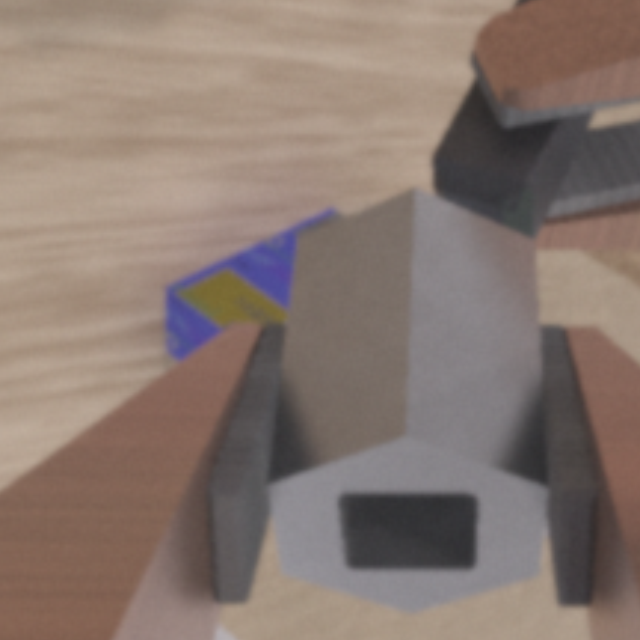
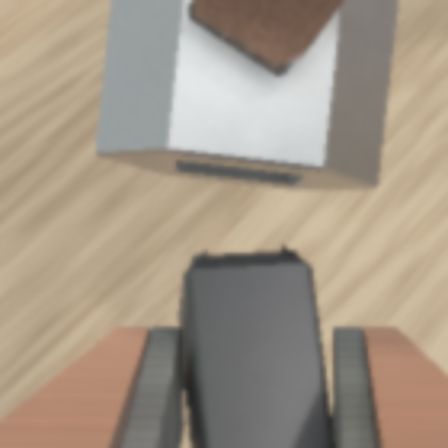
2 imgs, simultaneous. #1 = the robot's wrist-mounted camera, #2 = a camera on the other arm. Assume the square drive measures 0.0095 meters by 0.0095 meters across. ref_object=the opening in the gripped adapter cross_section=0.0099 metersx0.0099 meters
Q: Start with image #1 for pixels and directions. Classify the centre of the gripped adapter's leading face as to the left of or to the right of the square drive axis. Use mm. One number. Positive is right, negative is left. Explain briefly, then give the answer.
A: Leading end at (417, 285), square drive at (474, 219)
Gap along the axis ≈ 8.8 mm
Pushed straight on, it lands at (456, 208)
Its miss has a component of 20.9 px left
Scale that way ≈ 11.33 px/mm
Offset = 20.9 / 11.33 = 1.8 mm
Final answer: -1.8
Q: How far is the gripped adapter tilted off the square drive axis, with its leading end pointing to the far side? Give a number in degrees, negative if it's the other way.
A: 17
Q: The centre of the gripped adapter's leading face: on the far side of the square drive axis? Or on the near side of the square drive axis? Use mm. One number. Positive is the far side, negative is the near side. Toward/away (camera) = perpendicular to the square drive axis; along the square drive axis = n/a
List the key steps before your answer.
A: Image #1: leading end at (417, 285), square drive at (474, 219)
Image #2: leading end at (237, 173), square drive at (240, 267)
Let g be the gap along the axis, d the offset away from image #1's camera, and s the offset to the right in image #1
s ≈ -1.8 mm
In image #1 it looks 7.2 mm out along the axis: 0.83 g + 0.56 d + 0.01 s = 7.2
In image #2 it looks 0.6 mm across the axis (right is positive): -0.98 d - 0.2 s = 0.6
Solving: g = 8.9 mm, d = -0.2 mm
Final answer: -0.2
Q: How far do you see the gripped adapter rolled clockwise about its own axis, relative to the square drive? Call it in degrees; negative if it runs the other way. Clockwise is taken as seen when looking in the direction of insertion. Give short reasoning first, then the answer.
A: Across its leading end, its midline runs from (302, 284) to (531, 286)
Matched to the square drive, that would run from (302, 286) to (531, 284)
So it's rolled about 2° clockwise
Final answer: 2
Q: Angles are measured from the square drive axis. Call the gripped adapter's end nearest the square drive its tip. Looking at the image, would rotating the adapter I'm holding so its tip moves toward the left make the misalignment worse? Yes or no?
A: Yes
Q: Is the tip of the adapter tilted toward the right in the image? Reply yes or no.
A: no
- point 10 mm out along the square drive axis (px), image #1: (430, 307)
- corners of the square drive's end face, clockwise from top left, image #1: (431, 179), (514, 203), (516, 257), (437, 234)
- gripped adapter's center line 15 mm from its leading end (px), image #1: (412, 423)
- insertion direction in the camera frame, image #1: [0.39, -0.79, 0.47]
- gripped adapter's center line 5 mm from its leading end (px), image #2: (244, 110)
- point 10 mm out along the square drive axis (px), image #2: (227, 150)
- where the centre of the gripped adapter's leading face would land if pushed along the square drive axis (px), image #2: (249, 275)
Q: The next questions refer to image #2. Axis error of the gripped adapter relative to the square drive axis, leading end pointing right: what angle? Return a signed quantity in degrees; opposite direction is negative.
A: -13
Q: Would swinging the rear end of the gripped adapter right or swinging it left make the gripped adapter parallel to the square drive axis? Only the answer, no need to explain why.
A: left
